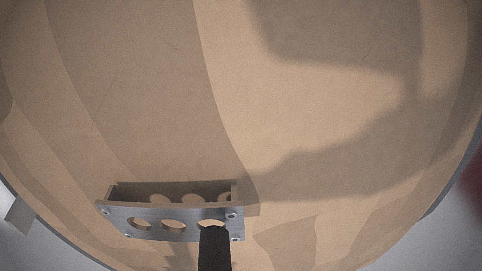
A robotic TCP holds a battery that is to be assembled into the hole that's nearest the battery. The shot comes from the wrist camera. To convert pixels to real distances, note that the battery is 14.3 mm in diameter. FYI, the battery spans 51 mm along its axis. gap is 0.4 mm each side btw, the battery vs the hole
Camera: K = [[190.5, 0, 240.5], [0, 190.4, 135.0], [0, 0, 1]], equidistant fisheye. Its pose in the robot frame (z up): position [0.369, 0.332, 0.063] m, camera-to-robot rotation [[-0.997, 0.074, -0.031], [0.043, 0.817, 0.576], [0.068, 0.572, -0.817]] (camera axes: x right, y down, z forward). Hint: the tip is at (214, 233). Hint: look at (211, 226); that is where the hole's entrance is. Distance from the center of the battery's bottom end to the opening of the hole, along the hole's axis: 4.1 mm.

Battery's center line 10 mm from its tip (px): (214, 250)
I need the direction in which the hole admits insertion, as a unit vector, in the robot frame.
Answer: [0.00, 0.00, -1.00]
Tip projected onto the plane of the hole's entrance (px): (214, 226)
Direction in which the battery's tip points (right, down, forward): [-0.10, -0.40, 0.91]
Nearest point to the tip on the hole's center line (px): (211, 233)
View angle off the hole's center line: 62.4 degrees
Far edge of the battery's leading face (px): (214, 241)
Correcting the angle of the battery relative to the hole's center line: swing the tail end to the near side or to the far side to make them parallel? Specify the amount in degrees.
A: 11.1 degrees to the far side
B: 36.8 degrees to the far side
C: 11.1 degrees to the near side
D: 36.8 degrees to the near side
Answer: A
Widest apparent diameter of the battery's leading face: 29 px
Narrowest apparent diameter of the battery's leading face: 17 px
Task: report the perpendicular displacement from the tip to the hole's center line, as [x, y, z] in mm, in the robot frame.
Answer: [1.7, -0.2, 0.0]
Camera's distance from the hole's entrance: 9.9 cm
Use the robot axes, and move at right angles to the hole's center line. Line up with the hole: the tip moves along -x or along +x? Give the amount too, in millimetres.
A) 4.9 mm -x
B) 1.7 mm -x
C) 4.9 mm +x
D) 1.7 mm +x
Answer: D
